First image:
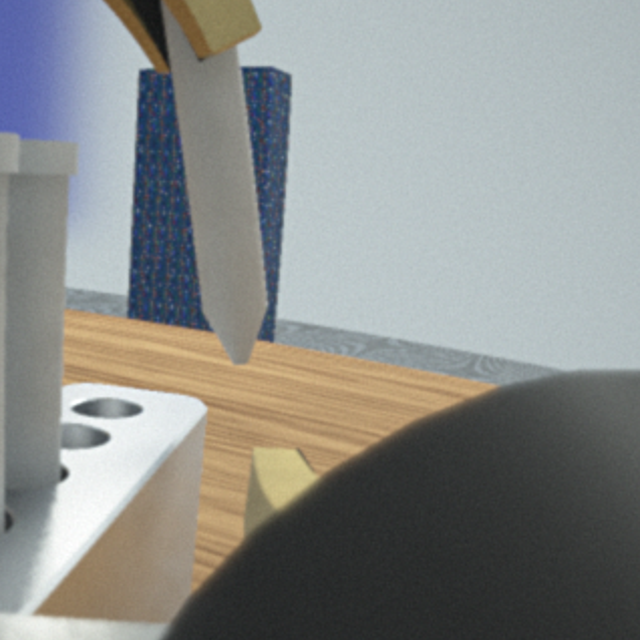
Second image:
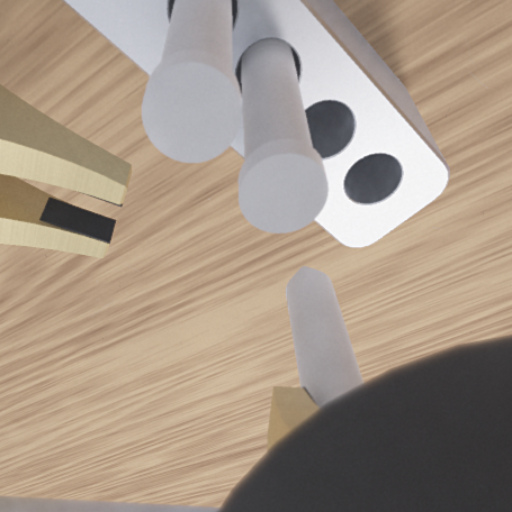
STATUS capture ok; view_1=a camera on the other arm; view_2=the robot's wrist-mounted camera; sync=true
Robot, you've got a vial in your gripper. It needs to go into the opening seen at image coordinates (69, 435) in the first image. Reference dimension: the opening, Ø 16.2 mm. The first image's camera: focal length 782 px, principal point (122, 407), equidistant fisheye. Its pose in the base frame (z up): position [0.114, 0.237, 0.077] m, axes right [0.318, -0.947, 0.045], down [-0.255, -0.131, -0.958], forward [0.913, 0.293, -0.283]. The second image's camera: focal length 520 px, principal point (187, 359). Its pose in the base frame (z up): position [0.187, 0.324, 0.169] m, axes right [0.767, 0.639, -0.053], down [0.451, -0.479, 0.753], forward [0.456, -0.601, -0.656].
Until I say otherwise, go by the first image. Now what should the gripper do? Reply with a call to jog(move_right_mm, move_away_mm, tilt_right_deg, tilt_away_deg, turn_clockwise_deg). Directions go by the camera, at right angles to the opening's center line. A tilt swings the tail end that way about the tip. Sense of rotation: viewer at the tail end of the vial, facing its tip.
jog(-34.4, -15.4, 10, 6, 0)
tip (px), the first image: (240, 362)
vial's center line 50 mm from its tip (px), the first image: (213, 127)
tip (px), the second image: (304, 271)
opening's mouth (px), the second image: (324, 131)
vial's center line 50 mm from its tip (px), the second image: (327, 369)
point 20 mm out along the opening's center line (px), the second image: (333, 168)
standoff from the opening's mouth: 13.6 mm
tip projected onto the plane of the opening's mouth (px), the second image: (300, 244)
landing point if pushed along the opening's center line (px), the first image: (235, 423)
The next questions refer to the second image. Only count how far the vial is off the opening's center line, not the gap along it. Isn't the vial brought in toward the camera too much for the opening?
No
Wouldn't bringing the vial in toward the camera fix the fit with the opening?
Yes
